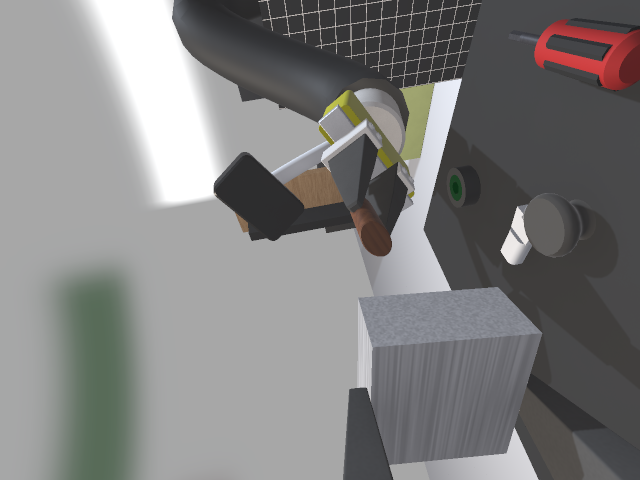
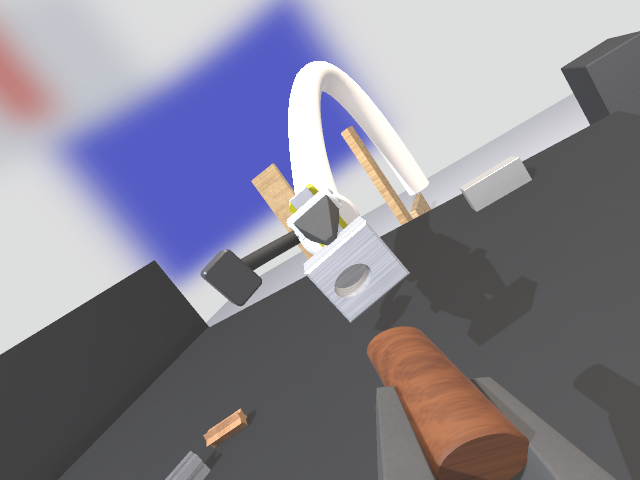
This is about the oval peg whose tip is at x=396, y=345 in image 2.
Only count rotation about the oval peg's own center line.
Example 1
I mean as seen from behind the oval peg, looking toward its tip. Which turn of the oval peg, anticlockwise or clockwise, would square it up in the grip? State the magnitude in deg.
6° clockwise

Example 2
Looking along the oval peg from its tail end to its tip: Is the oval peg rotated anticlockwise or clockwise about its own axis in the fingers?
Anticlockwise

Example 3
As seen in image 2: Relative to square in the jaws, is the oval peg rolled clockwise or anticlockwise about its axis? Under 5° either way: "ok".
Anticlockwise
